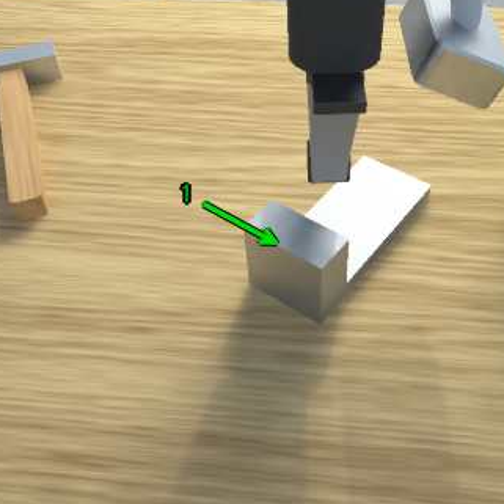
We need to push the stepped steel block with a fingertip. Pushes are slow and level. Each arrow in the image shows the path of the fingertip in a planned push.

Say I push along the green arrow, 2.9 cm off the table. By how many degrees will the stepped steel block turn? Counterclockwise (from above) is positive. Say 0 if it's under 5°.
18
